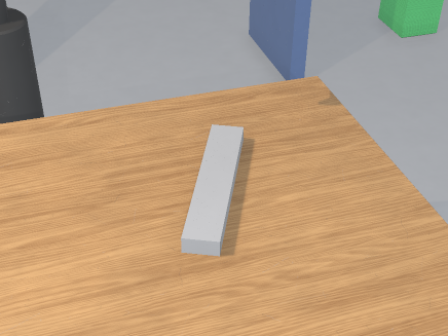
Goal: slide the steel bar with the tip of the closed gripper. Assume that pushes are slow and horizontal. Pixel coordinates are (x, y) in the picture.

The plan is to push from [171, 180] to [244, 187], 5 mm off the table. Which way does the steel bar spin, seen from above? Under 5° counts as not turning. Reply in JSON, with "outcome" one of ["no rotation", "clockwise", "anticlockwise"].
{"outcome": "clockwise"}
